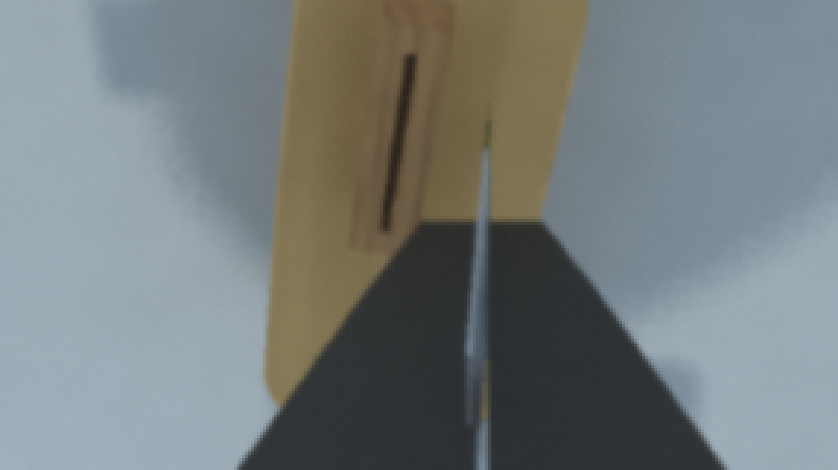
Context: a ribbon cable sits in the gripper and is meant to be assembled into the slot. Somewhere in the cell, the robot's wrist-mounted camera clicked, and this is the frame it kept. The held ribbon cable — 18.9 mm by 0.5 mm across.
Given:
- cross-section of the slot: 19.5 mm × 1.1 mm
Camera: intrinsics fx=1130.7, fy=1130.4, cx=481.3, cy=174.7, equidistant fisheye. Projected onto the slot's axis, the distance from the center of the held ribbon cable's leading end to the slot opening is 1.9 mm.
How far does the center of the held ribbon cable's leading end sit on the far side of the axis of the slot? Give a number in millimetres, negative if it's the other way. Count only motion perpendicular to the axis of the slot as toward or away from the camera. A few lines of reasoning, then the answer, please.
Leading end at (489,196), slot at (397,148)
Gap along the axis ≈ 1.9 mm
Pushed straight in, it lands at (489,185)
Its miss has a component of 30.4 px away from the camera
Scale that way ≈ 8.95 px/mm
Offset = 30.4 / 8.95 = 3.4 mm
=> 3.4

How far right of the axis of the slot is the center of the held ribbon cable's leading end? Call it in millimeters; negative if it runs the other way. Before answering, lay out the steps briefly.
Leading end at (489,196), slot at (397,148)
Gap along the axis ≈ 1.9 mm
Pushed straight in, it lands at (489,185)
Its miss has a component of 94.2 px right
Scale that way ≈ 10.6 px/mm
Offset = 94.2 / 10.6 = 8.9 mm
=> 8.9

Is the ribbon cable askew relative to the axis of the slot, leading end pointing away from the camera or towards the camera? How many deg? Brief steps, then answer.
Leading end at (489,196)
20 mm back along its center line: (481,311)
If it were straight, that would be at (488,335)
The difference has a component of 22.6 px towards the camera
At about 9.66 px/mm, that's 22.6 / 9.66 = 2.3 mm
Its tail end leans asin(2.3 / 20) = 7° that way, so its leading end points away from the camera
=> away, 7°

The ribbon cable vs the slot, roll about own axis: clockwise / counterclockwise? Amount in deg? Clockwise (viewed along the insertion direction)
counterclockwise, 10°

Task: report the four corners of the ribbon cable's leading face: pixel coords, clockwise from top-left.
(487,106), (492,106), (491,279), (486,279)

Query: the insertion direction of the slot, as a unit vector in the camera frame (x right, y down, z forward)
[0.01, -0.54, 0.84]

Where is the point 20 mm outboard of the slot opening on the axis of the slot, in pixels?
(379,280)

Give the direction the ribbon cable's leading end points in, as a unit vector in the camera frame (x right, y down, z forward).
[0.04, -0.44, 0.90]
